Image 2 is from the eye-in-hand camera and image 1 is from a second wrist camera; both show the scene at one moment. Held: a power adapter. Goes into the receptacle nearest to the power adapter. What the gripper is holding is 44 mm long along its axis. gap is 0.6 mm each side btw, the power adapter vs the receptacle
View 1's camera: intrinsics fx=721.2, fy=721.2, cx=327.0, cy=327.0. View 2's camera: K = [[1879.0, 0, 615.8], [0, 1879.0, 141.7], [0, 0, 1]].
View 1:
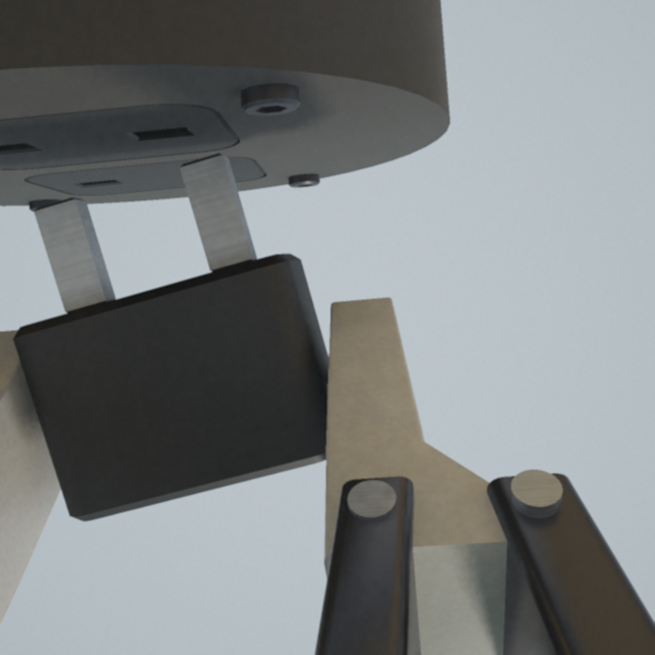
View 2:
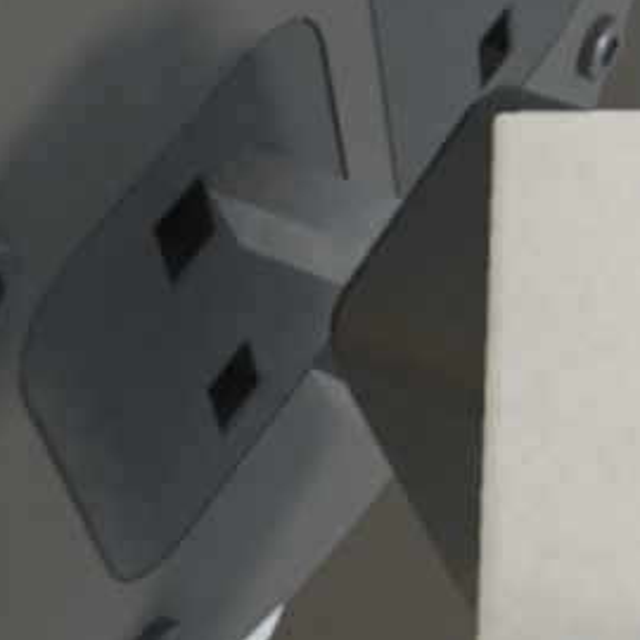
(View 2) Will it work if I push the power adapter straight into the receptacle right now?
Not yet. Tilt the power adapter's tail end 5 deg toward the bottom of the picture and 9 deg away from the viewer, pivoting on its tip. Twist it 3 deg clockwise, as seen from its tail end. Shift the power adapter 4.1 mm toward the bottom of the picture and 4.2 mm away from the viewer. Then slide it straight in.

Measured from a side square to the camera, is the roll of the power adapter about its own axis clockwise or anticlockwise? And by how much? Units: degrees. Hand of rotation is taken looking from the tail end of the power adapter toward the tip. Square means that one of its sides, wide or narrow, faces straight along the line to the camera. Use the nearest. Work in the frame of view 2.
Clockwise, 23 deg
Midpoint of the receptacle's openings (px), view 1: [82, 142]
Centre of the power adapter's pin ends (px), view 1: [130, 181]
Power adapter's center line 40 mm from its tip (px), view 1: [210, 447]
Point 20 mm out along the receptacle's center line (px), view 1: [99, 285]
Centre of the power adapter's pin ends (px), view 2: [287, 285]
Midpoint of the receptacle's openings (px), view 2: [215, 313]
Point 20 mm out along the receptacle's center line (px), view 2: [448, 435]
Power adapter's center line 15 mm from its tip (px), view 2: [466, 355]
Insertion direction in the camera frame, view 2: [-0.87, -0.40, 0.28]
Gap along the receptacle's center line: 5.7 mm
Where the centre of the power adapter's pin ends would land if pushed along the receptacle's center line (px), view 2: [221, 251]
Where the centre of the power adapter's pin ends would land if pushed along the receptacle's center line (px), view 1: [126, 141]

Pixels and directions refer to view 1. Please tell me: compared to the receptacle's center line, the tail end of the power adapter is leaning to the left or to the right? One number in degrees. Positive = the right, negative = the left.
+10

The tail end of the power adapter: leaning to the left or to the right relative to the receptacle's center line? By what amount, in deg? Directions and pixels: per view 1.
Right, 10 deg
